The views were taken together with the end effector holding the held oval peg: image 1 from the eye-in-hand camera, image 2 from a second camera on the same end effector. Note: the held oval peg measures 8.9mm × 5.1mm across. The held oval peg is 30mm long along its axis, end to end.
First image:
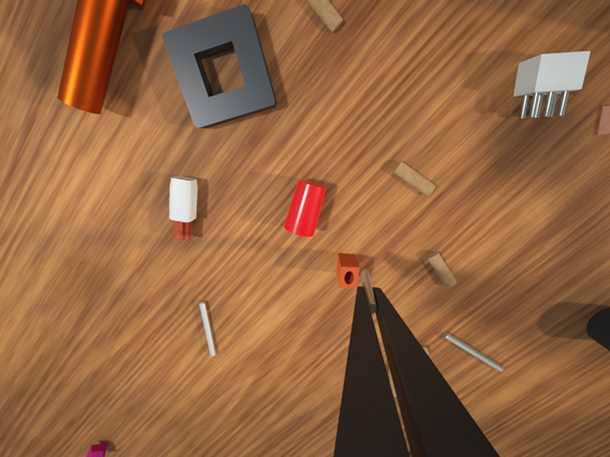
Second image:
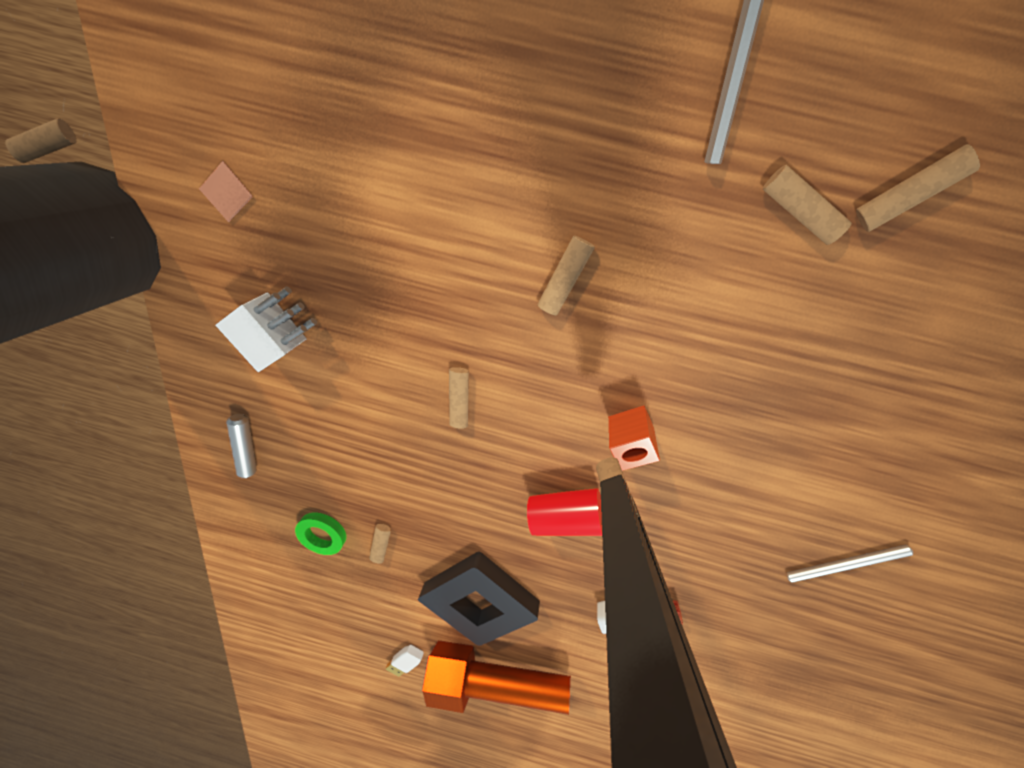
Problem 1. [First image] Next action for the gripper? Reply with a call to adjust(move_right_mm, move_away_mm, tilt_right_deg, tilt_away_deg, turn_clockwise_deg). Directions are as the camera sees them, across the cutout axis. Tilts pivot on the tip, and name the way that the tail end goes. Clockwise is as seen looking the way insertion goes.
adjust(-10.3, 5.4, 5, -9, 0)
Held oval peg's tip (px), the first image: [364, 274]
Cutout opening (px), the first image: [349, 278]
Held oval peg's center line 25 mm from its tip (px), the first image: [370, 302]
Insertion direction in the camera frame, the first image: [0.04, -0.30, 0.95]
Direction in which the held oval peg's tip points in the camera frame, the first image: [0.07, -0.47, 0.88]
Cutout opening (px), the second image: [634, 454]
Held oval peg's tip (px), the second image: [606, 463]
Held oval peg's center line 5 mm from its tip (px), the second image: [609, 471]
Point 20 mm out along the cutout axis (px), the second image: [638, 489]
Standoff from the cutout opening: 10.9 mm
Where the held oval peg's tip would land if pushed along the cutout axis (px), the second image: [606, 446]
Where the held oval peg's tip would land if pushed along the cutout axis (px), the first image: [361, 266]
